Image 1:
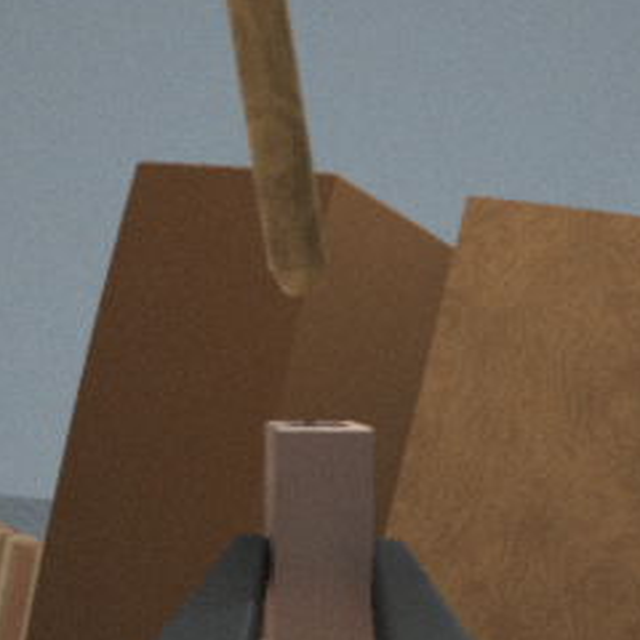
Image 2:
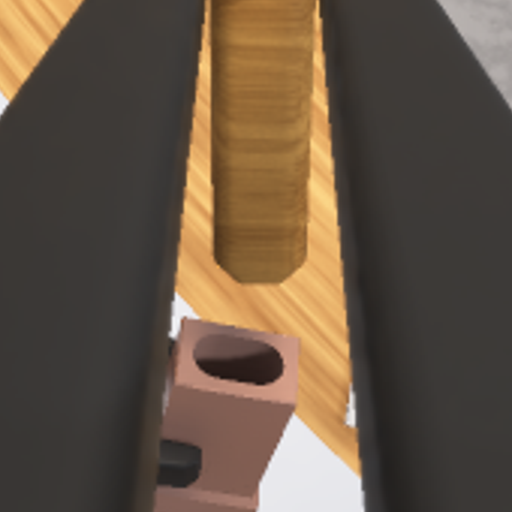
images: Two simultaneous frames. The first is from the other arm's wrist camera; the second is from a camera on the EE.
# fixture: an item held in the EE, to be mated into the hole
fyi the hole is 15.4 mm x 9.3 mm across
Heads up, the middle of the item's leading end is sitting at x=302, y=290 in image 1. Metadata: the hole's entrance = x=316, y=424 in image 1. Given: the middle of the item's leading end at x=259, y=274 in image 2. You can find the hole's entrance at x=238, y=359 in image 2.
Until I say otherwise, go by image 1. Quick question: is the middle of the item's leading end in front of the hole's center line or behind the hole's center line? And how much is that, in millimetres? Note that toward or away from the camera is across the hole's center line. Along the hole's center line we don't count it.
1.3 mm in front
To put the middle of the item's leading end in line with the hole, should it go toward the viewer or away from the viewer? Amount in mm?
1.3 mm away
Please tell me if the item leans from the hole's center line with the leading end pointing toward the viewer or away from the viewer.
Away
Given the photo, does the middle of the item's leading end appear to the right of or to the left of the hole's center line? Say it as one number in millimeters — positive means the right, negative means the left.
-2.5
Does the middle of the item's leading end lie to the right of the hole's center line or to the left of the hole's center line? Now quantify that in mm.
2.5 mm left
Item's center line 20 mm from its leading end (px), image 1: x=281, y=160
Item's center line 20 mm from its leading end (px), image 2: x=260, y=171
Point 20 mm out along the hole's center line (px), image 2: x=264, y=290
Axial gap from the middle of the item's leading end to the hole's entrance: 20.4 mm
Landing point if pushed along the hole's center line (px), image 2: x=234, y=346
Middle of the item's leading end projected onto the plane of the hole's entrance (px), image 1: x=300, y=424
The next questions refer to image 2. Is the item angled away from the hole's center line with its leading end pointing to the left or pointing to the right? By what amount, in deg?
14° right
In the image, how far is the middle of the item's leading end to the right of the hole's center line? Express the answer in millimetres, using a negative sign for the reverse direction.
-1.5
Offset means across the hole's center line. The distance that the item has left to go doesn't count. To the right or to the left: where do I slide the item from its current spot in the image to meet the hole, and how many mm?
To the right, 1.5 mm
